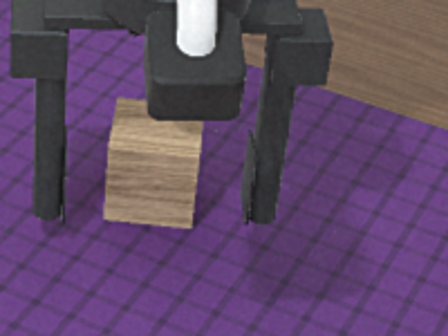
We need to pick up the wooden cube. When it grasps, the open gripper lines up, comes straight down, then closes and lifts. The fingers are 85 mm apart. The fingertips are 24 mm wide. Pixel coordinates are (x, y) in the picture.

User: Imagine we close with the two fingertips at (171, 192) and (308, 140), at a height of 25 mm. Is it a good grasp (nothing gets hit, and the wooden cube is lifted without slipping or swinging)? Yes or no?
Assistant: No
